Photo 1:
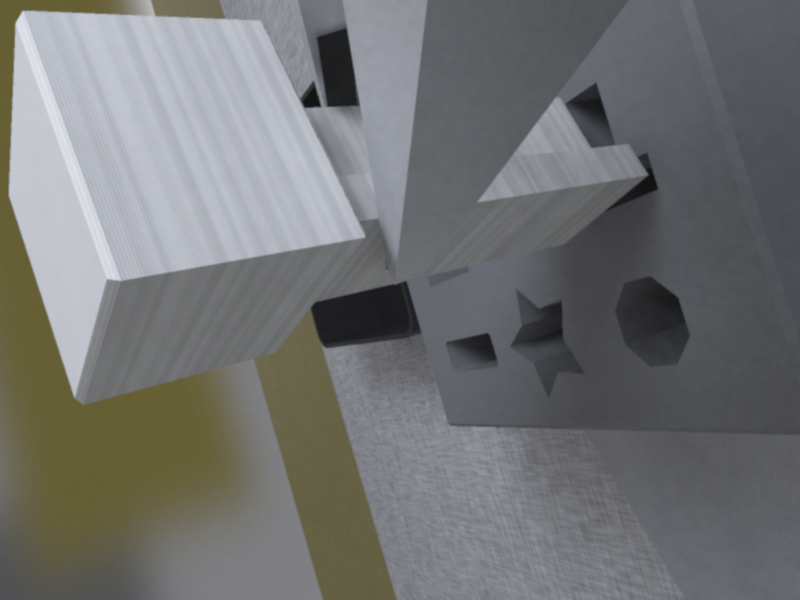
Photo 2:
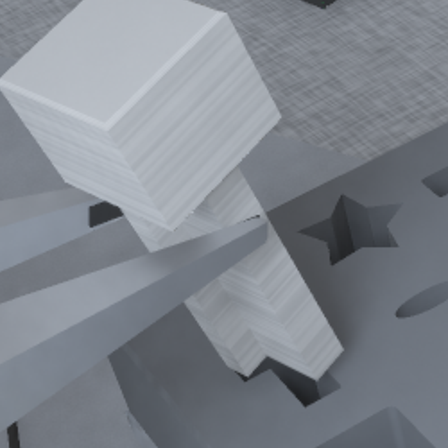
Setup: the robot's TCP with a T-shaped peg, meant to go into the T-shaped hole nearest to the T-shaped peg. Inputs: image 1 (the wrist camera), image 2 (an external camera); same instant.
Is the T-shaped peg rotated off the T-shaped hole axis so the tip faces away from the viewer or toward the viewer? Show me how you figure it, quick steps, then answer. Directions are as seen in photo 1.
If it were straight, the T-shaped peg would be seen about 50° from end-on
It's seen about 38° from end-on
Its back end leans 50 - 38 = 12° toward the viewer, so its tip points away from the viewer
So: away
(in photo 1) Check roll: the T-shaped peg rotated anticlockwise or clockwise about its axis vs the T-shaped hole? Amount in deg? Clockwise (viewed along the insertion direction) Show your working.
Across its tip, its midline runs from (548, 116) to (604, 208)
Matched to the T-shaped hole, that would run from (559, 107) to (592, 215)
So it's rolled about 16° anticlockwise
So: anticlockwise, 16°
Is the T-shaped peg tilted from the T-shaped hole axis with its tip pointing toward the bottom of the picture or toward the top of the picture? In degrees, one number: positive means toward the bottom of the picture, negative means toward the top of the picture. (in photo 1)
+3
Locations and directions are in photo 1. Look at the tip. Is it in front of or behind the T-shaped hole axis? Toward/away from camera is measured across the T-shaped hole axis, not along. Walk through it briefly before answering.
Photo 1: tip at (575, 161), T-shaped hole at (597, 150)
Photo 2: tip at (295, 349), T-shaped hole at (298, 369)
Let g be the gap along the axis, d the offset away from photo 1's camera, and s the offset downward in photo 1
s ≈ 1.6 mm
In photo 1 it looks 5.0 mm out along the axis: 0.74 g + 0.67 d = 5.0
In photo 2 it looks 0.8 mm across the axis (right is positive): 0.99 d - 0.11 s = 0.8
Solving: g = 5.9 mm, d = 1.0 mm
So: behind
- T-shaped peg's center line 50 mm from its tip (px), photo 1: (401, 183)
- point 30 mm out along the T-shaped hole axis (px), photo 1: (487, 171)
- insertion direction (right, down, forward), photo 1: [0.88, -0.24, 0.41]
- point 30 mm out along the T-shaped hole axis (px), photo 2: (275, 287)
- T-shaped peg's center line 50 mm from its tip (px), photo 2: (220, 226)
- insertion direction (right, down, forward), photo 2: [0.08, 0.70, 0.71]
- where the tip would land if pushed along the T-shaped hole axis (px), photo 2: (300, 364)
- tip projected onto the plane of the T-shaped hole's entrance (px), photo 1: (595, 157)
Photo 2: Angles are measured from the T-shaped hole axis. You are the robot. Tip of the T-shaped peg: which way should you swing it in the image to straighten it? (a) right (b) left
b
